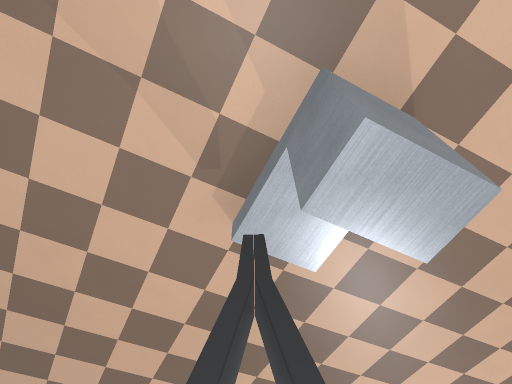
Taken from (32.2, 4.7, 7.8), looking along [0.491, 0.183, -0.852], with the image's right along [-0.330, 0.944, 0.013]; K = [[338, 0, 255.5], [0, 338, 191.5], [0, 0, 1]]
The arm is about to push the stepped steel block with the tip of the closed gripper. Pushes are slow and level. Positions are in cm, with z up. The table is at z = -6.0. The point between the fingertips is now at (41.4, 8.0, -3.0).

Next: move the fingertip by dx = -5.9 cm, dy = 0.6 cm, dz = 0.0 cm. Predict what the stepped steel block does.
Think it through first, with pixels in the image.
The push goes from (253, 253) to (326, 133).
In the image, it goes mostly up.
The center of mass is at (344, 174). Projected to the push's height, it's at (349, 183).
The push's line passes left of the center of mass.
Pushing up, left of the center of mass, turns it clockwise.
Answer: It slides, and turns clockwise by about 35° (seen from above).

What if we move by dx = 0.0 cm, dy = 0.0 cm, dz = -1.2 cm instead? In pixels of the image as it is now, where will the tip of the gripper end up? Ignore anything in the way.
(253, 236)

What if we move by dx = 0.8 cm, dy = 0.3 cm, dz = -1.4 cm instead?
(254, 248)

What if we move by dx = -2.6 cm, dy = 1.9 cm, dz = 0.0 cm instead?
(320, 218)

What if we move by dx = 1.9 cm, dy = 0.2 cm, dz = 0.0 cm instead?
(245, 284)
